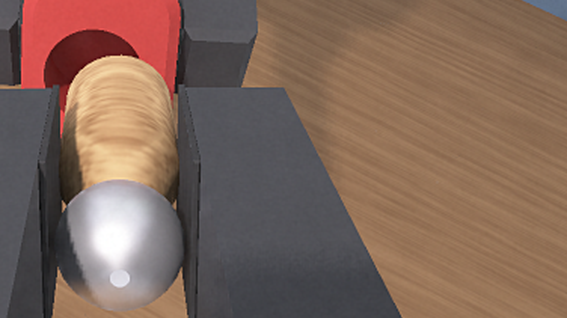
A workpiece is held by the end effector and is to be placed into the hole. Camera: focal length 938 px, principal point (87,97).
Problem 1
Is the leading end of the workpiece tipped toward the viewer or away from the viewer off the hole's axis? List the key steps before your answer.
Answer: If it were straight, the workpiece would be seen about 24° from end-on
It's seen about 21° from end-on
Its back end leans 24 - 21 = 3° toward the viewer, so its leading end points away from the viewer
Answer: Away
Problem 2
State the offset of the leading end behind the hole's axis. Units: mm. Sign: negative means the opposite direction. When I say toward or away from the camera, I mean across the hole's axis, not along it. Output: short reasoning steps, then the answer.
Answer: Leading end at (118,103), hole at (93,76)
Gap along the axis ≈ 12.1 mm
Pushed straight in, it lands at (118,76)
Its miss has a component of 0.9 px toward the viewer
Scale that way ≈ 5.19 px/mm
Offset = 0.9 / 5.19 = 0.2 mm
Answer: -0.2
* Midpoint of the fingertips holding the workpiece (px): (119,156)
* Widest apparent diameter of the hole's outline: 100 px
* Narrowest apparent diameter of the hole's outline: 91 px
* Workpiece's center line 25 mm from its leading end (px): (119,166)
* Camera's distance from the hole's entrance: 16.7 cm
